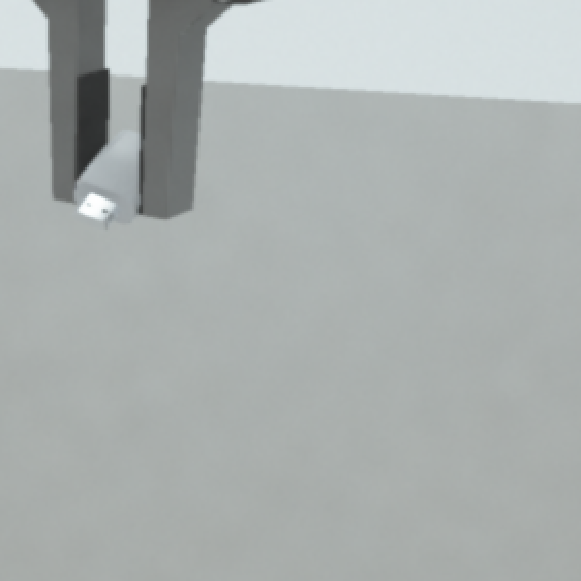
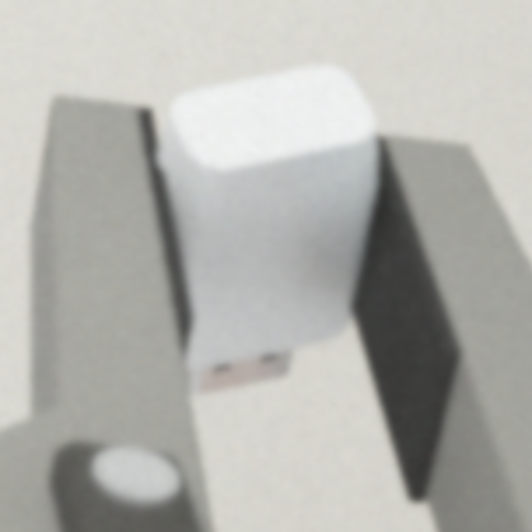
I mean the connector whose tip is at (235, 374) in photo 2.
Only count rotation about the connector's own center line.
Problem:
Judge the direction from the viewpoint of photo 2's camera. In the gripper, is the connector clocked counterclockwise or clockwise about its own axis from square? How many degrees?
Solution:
19° counterclockwise
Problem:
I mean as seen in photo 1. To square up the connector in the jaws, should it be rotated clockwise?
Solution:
no
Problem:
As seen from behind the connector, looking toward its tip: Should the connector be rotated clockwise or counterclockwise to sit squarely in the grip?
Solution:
clockwise
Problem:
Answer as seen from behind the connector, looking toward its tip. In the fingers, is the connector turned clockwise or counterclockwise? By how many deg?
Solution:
19° counterclockwise
